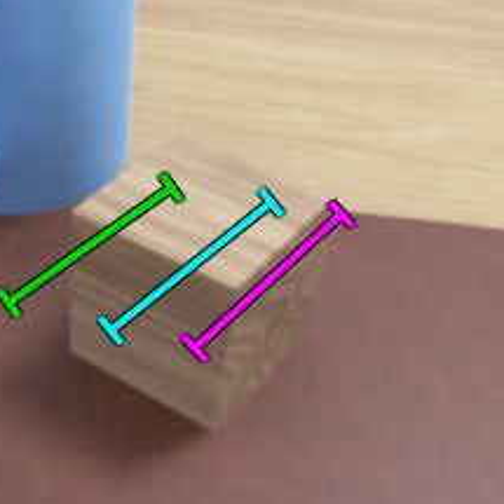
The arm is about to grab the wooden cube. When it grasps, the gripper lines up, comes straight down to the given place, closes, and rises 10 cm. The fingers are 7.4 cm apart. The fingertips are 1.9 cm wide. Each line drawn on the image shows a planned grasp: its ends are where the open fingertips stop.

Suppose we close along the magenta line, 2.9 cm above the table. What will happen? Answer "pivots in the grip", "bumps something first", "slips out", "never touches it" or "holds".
holds
